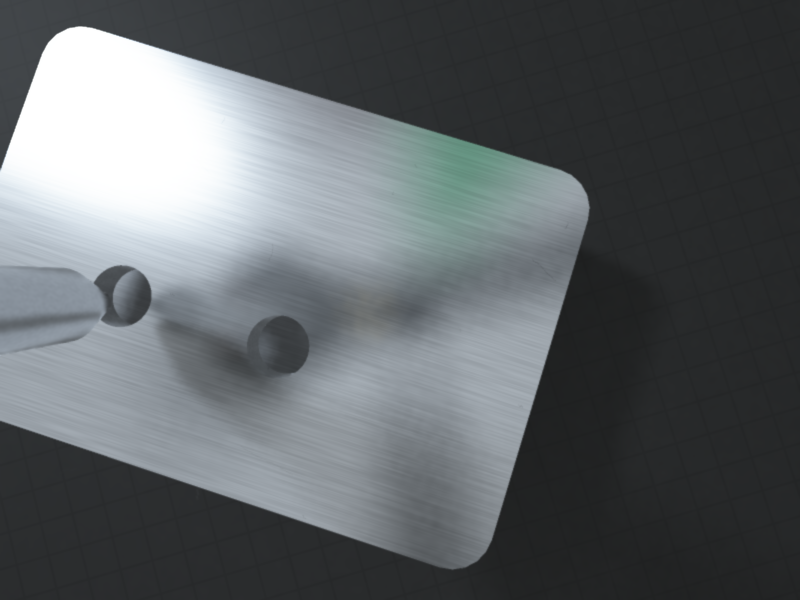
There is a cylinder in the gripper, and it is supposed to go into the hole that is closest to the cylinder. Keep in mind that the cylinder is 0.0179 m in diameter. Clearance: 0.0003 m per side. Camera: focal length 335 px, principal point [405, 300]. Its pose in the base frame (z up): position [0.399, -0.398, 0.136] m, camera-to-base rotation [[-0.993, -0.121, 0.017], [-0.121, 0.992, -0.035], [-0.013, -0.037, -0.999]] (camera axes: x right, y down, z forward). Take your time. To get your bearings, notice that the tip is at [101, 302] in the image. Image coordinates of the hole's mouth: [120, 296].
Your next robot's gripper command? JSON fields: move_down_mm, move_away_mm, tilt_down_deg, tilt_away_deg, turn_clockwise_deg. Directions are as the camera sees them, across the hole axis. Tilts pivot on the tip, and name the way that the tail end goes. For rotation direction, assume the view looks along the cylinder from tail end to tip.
{"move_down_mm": -1.9, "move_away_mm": 3.1, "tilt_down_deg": -6, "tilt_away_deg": 2, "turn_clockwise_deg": 0}
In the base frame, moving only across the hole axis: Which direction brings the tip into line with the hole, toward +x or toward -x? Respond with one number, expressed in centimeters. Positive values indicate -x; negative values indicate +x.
-0.33
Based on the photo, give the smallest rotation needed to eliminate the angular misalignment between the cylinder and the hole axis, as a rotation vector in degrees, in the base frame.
[5, 3, 0]
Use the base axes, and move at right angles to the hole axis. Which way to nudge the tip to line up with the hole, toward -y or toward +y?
-y
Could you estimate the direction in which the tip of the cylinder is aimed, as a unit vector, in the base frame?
[0.05, -0.09, -0.99]
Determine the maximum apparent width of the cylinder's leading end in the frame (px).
21
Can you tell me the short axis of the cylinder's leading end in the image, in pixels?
20
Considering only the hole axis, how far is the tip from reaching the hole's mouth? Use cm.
0.95 cm
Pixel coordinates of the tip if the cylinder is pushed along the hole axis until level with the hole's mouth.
[130, 303]
